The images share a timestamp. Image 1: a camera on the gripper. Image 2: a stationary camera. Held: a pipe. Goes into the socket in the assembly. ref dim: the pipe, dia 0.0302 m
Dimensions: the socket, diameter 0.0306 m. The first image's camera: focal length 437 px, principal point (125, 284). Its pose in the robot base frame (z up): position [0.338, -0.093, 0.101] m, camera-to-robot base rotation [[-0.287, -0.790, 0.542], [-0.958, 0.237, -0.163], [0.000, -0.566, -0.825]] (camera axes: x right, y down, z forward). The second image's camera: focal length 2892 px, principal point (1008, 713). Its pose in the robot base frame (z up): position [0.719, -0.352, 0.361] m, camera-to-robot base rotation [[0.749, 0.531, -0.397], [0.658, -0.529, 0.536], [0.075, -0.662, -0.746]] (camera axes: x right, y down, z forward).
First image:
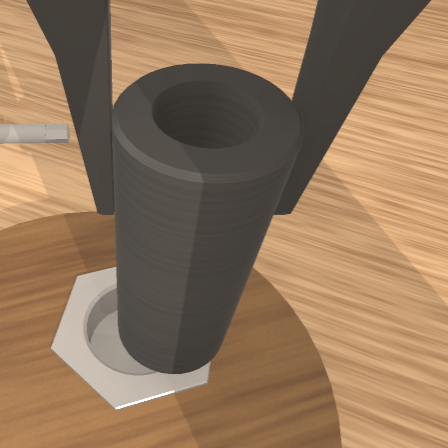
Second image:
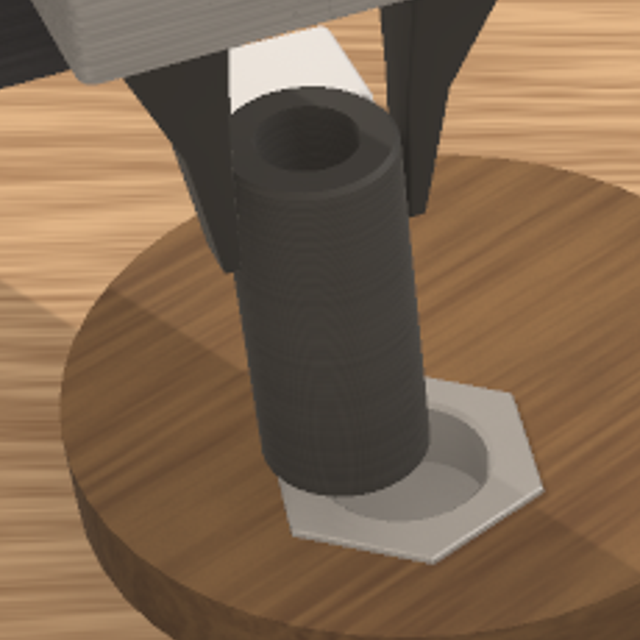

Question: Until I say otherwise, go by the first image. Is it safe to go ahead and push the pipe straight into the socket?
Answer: No. Move the pipe 9.7 mm left and 2.2 mm farther from the camera. Then slide it straight in.
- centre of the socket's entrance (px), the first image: (137, 324)
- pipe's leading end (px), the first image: (170, 324)
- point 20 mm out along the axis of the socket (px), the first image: (138, 286)
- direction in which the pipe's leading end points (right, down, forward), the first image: [0.00, 0.57, 0.82]
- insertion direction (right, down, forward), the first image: [0.00, 0.57, 0.82]
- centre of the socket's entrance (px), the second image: (404, 459)
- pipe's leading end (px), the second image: (346, 439)
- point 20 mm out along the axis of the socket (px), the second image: (395, 378)
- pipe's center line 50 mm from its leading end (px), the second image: (317, 222)
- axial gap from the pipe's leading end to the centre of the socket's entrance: 6.3 mm
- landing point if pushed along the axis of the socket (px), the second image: (349, 464)
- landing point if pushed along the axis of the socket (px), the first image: (169, 334)
